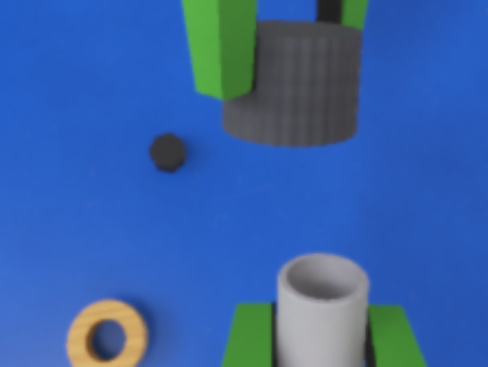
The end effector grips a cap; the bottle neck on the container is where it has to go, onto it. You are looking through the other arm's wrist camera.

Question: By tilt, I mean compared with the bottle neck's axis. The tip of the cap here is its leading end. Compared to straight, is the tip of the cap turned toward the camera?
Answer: Yes
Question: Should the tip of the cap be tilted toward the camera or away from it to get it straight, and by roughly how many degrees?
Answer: Away from the camera, 5°
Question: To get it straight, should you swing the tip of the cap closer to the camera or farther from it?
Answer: farther
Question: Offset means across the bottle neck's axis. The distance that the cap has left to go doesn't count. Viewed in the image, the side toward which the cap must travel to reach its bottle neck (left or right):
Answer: Right
